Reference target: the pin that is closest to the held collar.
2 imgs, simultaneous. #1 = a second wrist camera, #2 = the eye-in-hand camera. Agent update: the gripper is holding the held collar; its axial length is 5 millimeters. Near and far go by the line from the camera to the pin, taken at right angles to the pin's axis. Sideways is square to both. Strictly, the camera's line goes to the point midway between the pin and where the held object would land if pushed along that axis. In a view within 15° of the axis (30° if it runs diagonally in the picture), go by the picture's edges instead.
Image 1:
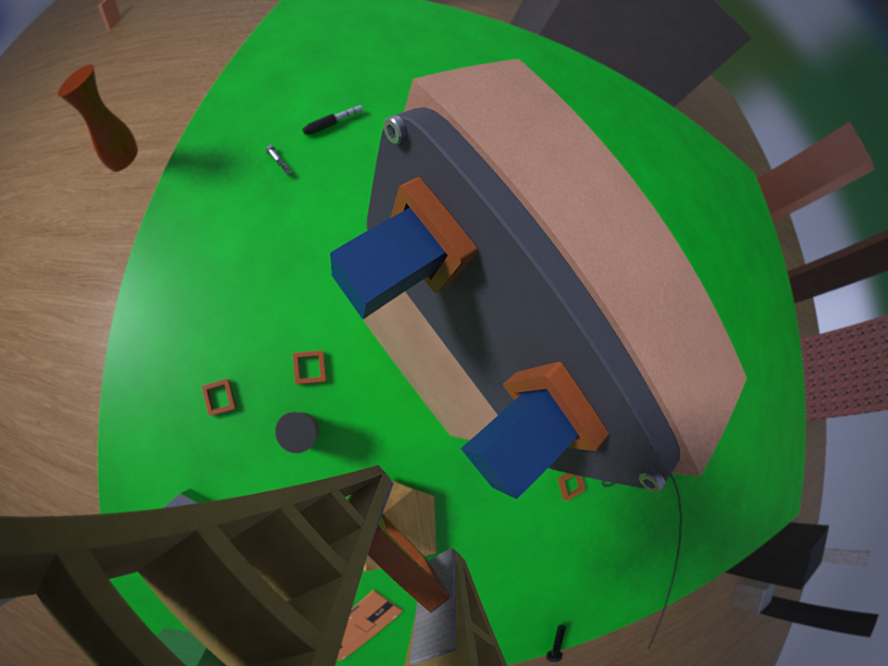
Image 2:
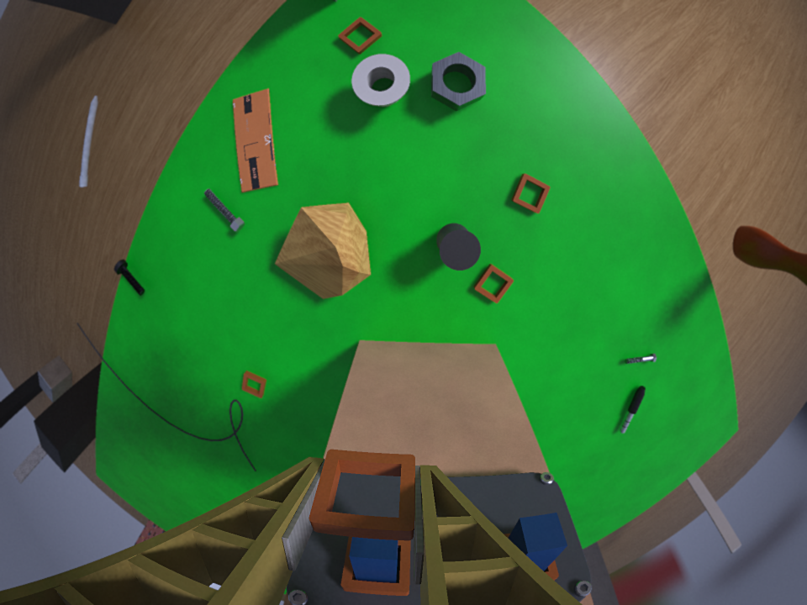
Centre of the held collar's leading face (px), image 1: (406, 545)
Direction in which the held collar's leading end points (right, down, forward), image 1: [0.75, -0.56, 0.34]
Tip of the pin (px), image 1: (487, 472)
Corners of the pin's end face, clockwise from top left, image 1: (460, 448), (480, 454), (516, 499), (492, 487)
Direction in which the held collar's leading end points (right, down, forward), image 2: [-0.02, 0.93, 0.37]
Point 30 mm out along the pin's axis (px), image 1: (376, 562)
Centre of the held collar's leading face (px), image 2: (367, 499)
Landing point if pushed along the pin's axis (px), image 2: (372, 540)
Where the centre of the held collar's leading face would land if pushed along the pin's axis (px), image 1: (489, 475)
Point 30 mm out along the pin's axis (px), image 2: (369, 479)
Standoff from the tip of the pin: 23 mm
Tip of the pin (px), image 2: (374, 539)
